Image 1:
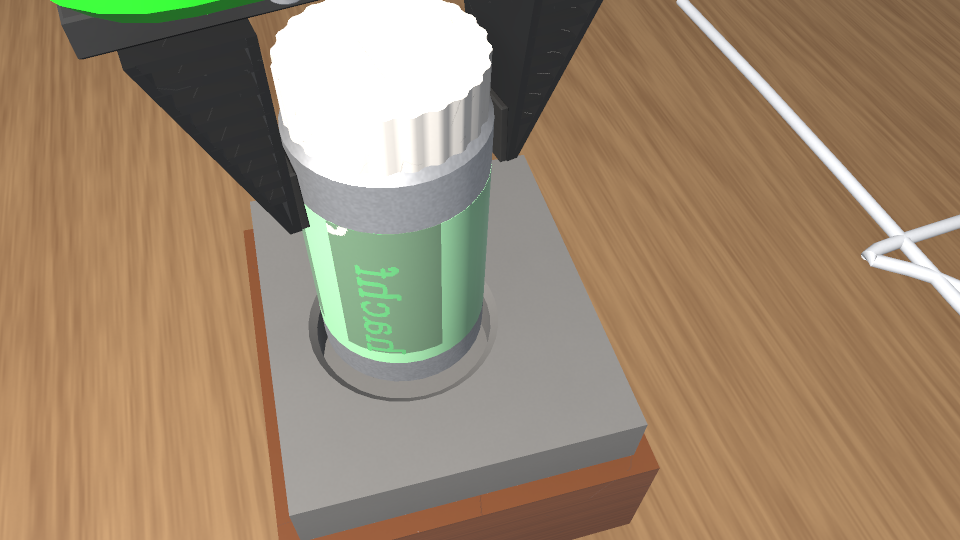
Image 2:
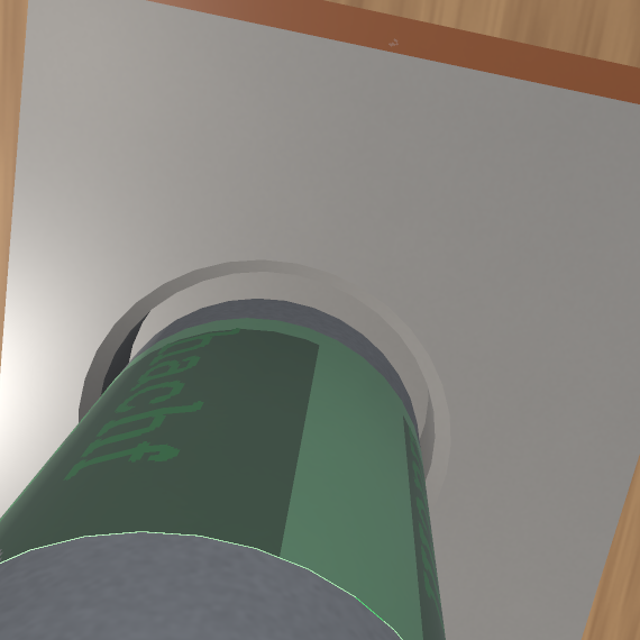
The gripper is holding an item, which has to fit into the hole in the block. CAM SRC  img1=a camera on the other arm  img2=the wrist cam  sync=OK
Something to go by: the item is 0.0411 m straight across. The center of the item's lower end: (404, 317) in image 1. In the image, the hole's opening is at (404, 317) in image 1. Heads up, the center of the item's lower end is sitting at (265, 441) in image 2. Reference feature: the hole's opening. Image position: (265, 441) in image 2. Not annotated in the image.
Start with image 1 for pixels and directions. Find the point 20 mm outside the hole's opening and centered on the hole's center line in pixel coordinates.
(400, 270)
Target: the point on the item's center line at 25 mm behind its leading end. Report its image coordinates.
(399, 257)
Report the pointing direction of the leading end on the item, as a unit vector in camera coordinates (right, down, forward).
[-0.03, 0.62, 0.78]
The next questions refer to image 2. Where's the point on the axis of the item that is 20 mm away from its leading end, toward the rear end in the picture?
(243, 519)
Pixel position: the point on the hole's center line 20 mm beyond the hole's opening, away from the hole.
(243, 518)
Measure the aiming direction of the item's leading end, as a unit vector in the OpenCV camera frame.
[-0.01, -0.29, 0.96]
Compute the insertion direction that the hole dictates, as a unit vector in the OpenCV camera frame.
[-0.01, -0.29, 0.96]
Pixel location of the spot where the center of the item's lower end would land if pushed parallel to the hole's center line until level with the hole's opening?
(265, 441)
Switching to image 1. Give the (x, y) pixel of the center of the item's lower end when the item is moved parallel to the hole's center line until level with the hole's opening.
(404, 317)
